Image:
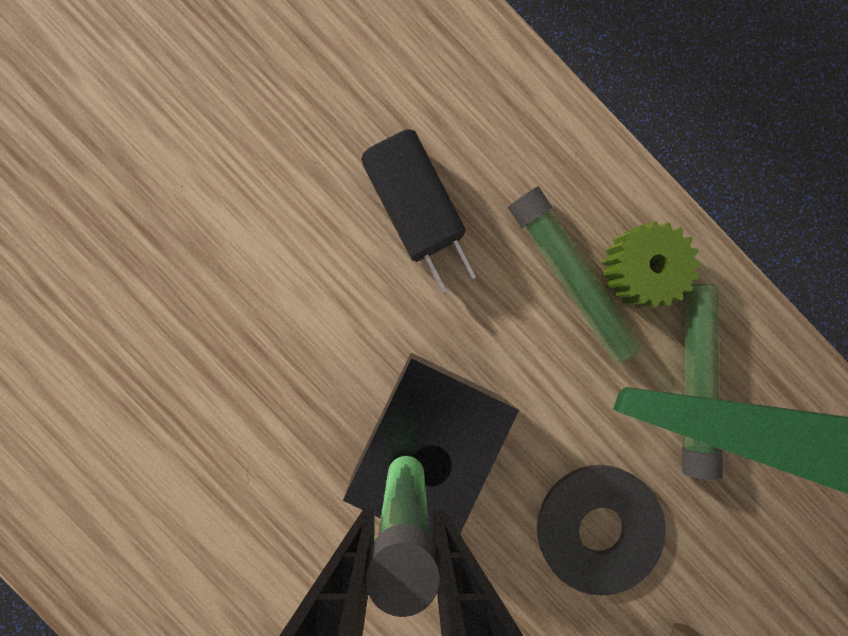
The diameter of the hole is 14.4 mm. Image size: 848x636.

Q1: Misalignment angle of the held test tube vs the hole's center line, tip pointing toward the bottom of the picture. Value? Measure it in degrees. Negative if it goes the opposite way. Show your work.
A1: Tip at (406, 473)
50 mm back along its center line: (404, 528)
If it were straight, that would be at (405, 528)
The difference has a component of 0.3 px toward the bottom of the picture
At about 4.01 px/mm, that's 0.3 / 4.01 = 0.1 mm
Its back end leans asin(0.1 / 50) = 0° that way
=> 0

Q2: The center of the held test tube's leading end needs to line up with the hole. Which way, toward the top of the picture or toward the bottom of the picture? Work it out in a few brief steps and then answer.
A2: Tip at (406, 473), hole at (431, 465)
Gap along the axis ≈ 5.3 mm
Pushed straight in, it lands at (406, 469)
Its miss has a component of 3.3 px toward the bottom of the picture
Scale that way ≈ 2.86 px/mm
Offset = 3.3 / 2.86 = 1.2 mm
=> Up
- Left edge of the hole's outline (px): (410, 465)
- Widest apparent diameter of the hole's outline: 41 px
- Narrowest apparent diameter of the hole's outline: 40 px
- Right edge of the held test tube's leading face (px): (422, 473)
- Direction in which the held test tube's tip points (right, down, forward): [-0.02, 0.00, 1.00]
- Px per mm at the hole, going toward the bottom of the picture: 2.9
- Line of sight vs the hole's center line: 15 degrees
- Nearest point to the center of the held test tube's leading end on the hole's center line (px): (432, 469)
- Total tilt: 0 degrees
